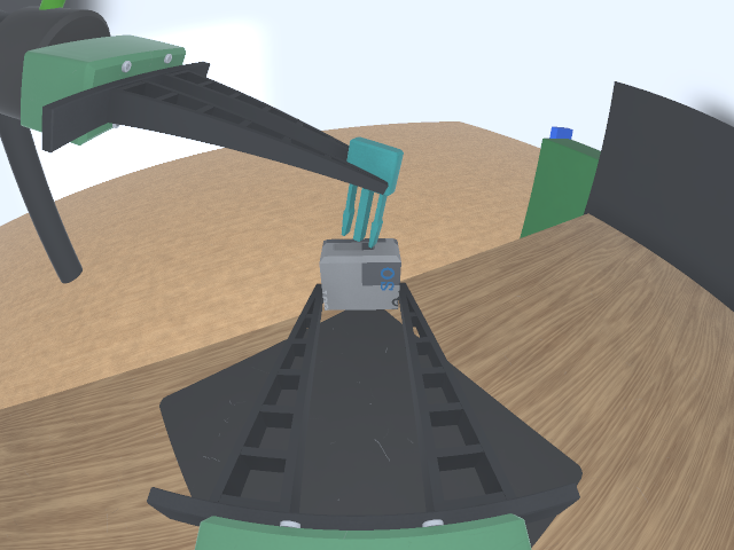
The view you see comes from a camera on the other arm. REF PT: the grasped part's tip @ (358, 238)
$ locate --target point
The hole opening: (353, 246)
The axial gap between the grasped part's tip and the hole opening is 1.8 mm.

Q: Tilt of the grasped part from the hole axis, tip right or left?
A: Left
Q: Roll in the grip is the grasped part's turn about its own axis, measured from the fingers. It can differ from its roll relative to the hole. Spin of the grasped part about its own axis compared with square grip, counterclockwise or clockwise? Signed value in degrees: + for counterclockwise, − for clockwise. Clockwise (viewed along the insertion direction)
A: -29
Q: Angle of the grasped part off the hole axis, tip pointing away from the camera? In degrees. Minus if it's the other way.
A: 3
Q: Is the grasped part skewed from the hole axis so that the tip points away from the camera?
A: Yes
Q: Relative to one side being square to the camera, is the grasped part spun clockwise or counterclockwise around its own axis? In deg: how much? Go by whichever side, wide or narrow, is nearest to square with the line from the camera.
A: Clockwise, 23 degrees
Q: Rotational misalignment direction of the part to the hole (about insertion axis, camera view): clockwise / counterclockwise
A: clockwise
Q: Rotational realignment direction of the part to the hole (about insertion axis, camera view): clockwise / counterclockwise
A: counterclockwise
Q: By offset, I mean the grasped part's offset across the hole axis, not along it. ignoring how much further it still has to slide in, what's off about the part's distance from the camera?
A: it's too far
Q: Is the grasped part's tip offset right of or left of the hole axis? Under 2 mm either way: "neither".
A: Right
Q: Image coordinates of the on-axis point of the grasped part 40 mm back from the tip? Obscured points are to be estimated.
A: (373, 162)
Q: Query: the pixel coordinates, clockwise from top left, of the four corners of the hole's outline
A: (333, 243), (374, 242), (375, 249), (332, 250)
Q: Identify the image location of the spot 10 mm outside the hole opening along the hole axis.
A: (353, 228)
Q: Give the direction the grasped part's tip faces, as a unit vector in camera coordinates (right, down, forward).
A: [-0.17, 0.77, 0.62]
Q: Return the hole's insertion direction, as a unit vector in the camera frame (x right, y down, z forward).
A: [0.01, 0.81, 0.59]
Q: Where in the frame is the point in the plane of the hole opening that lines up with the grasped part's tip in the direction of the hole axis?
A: (358, 242)
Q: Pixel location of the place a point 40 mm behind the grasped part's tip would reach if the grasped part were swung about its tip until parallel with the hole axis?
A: (357, 159)
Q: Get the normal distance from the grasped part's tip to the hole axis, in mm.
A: 5 mm
